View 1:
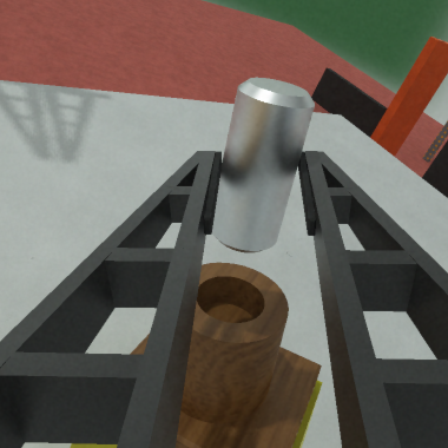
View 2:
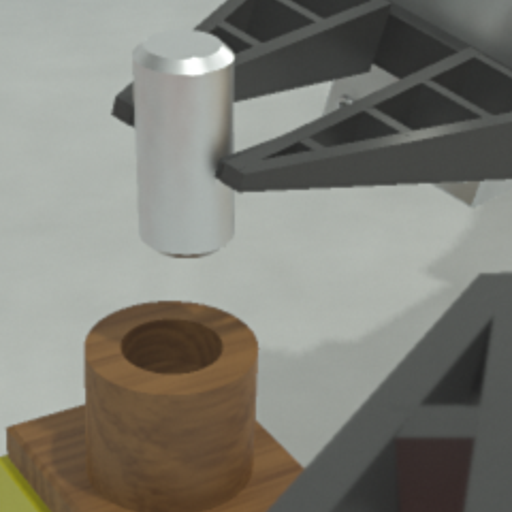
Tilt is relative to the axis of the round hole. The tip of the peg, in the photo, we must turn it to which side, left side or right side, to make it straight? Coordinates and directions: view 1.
right
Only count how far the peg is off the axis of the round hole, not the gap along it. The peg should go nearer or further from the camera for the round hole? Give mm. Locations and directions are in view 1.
Further, 4 mm.
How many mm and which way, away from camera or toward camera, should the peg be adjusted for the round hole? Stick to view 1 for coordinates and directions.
4 mm away from the camera.
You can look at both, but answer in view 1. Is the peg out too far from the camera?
No
